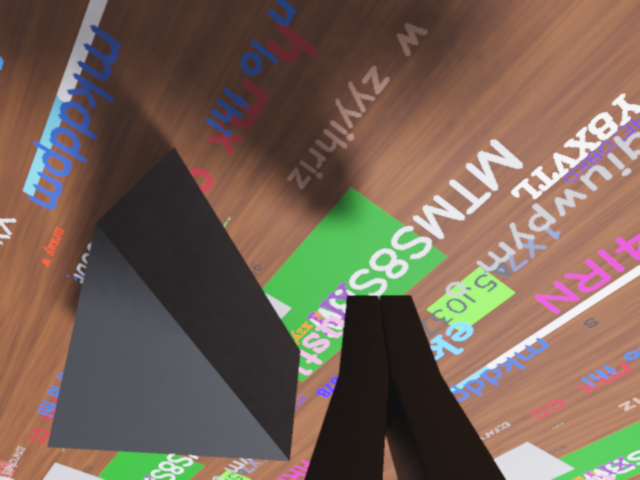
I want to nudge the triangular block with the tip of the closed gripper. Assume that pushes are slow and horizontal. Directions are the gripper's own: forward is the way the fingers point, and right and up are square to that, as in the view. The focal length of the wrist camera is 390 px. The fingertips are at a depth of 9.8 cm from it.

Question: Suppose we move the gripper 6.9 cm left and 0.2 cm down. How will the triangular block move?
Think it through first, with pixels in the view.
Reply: The push goes from [376, 324] to [113, 327].
In the view, it goes mostly left.
The center of mass is at [178, 338]. Projected to the push's height, it's at [158, 381].
The push's line passes above the center of mass.
Pushing left, above the center of mass, turns it counterclockwise.
Answer: It slides, and turns counterclockwise by about 35° (seen from above).

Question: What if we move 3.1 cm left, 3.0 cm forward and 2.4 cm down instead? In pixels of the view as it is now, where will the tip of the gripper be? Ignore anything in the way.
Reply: [277, 311]

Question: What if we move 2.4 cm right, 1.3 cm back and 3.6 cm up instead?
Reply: [532, 228]

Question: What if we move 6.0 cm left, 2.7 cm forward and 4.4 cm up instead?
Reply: [141, 122]
